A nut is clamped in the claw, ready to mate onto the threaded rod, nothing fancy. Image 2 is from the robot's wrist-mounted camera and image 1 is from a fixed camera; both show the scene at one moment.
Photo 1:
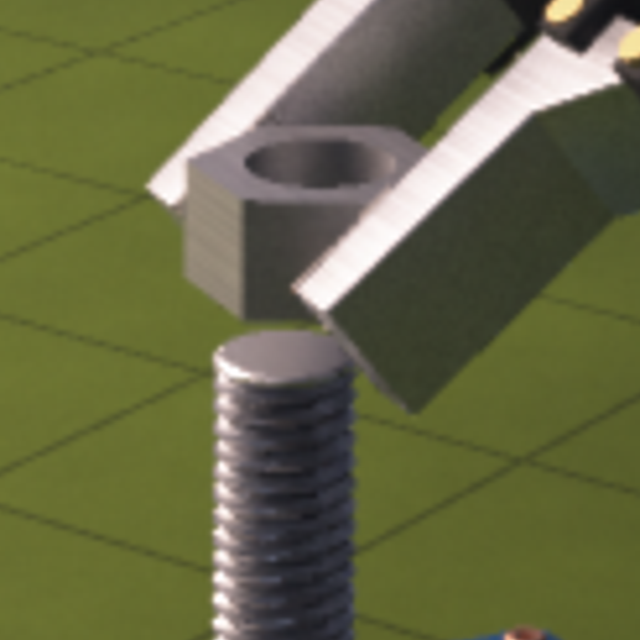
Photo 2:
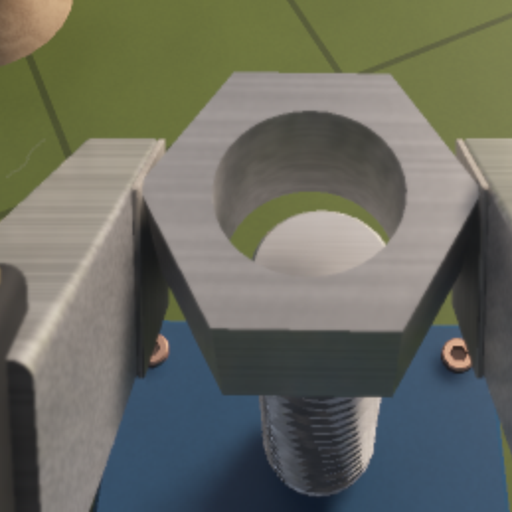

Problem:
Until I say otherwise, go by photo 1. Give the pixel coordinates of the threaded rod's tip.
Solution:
(285, 353)
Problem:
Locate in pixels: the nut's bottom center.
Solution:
(319, 282)
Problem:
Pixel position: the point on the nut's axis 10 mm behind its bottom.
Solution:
(319, 194)
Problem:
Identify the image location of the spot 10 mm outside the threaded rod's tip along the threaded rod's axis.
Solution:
(285, 265)
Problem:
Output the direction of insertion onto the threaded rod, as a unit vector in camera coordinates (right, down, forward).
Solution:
[-0.01, 0.99, 0.17]
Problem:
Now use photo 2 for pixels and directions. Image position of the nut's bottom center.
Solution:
(309, 265)
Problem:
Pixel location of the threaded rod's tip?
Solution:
(321, 271)
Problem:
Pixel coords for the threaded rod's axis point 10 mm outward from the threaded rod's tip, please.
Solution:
(322, 222)
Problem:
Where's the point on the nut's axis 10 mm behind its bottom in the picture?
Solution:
(309, 210)
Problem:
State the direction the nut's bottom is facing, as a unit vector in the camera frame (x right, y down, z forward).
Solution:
[0.00, 0.66, 0.75]
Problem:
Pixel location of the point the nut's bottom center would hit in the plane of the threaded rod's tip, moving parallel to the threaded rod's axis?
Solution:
(309, 302)
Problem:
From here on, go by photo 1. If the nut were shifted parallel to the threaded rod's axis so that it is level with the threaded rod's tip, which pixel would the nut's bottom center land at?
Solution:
(319, 351)
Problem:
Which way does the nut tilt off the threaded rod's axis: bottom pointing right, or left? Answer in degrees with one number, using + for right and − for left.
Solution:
0
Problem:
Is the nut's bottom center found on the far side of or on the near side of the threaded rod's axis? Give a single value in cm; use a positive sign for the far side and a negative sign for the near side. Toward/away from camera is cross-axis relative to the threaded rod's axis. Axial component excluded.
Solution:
+0.04
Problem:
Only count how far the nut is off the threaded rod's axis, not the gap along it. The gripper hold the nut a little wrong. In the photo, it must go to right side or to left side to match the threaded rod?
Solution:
Left side
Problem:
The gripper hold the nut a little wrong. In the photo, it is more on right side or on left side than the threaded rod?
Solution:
Right side
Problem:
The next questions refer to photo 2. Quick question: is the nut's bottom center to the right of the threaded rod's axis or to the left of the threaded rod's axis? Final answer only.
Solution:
left
